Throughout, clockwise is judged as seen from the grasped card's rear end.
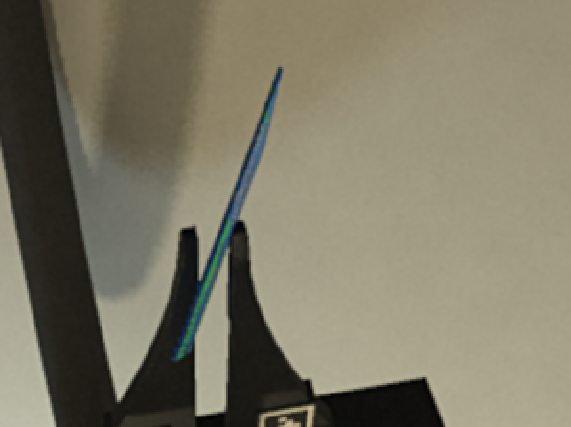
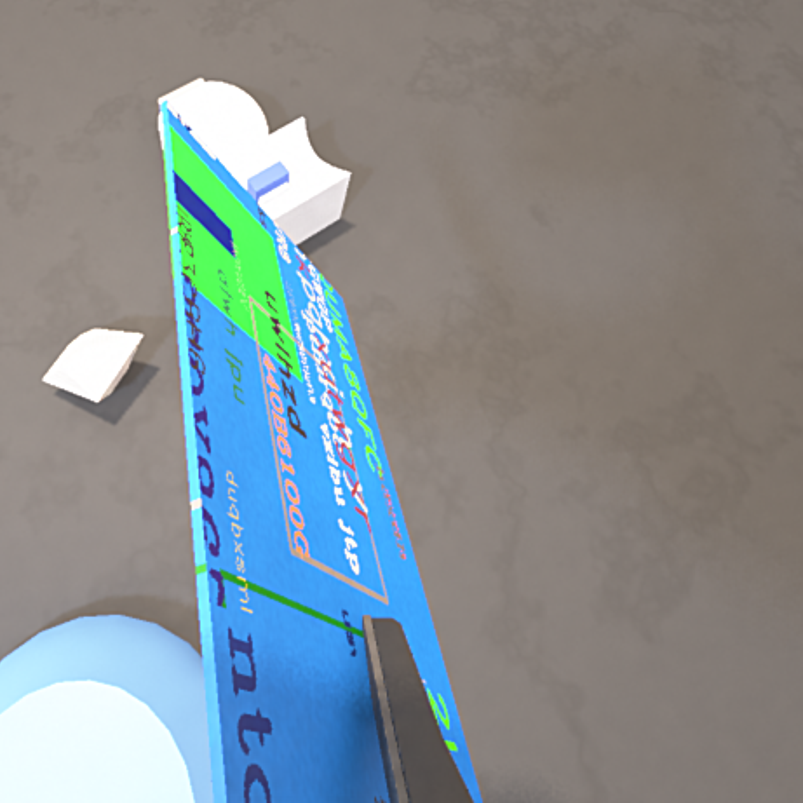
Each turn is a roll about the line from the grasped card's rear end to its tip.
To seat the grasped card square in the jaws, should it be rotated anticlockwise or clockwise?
clockwise
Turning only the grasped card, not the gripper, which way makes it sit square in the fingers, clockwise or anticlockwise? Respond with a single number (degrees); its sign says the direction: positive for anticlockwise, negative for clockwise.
-28
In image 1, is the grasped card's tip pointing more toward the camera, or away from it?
toward
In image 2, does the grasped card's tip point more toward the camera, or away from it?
away
